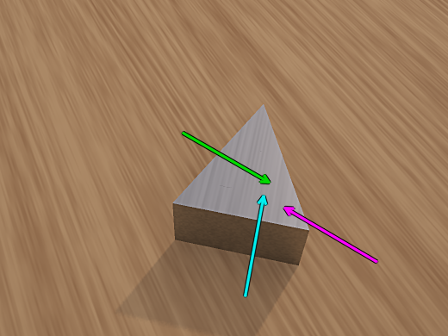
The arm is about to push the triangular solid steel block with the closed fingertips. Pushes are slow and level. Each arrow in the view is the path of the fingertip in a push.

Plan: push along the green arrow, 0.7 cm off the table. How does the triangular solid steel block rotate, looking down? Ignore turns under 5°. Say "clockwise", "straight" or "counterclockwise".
clockwise

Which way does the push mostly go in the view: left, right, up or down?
right

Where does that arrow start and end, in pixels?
From [183, 133] to [268, 182]
